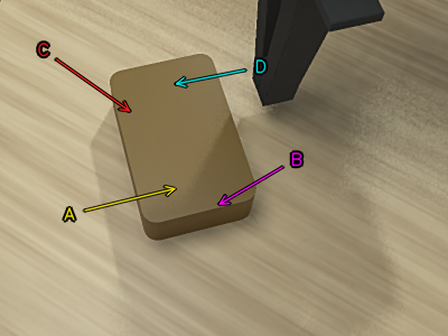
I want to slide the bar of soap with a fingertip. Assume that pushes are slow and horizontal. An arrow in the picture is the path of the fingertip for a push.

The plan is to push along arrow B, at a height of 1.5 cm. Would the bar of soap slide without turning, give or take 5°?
No
